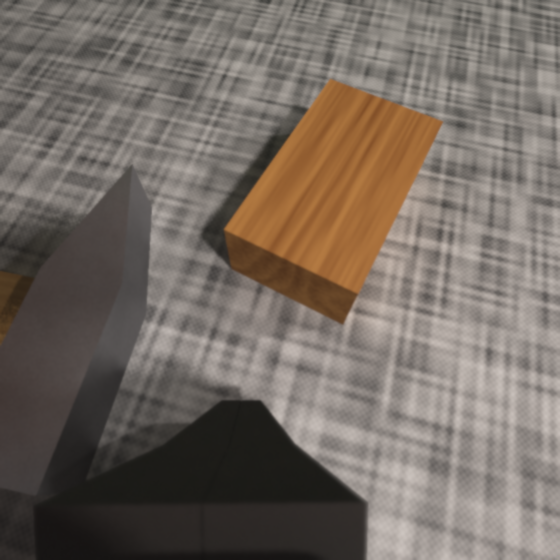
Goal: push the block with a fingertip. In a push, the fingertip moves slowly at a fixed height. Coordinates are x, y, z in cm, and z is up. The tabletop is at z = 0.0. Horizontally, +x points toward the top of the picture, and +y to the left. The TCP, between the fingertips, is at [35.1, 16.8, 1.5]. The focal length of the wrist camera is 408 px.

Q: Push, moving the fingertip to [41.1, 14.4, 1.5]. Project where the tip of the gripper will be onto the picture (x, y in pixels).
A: [307, 260]

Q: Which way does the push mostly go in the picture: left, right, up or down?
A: up

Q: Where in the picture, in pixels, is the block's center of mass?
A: [336, 196]

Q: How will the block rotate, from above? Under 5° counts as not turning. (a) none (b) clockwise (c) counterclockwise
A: a

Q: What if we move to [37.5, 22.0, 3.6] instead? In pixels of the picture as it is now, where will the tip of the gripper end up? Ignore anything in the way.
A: [73, 327]

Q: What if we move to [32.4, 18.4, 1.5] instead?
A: [186, 505]

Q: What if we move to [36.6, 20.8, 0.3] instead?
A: [138, 378]

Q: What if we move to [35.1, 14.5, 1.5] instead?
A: [307, 415]
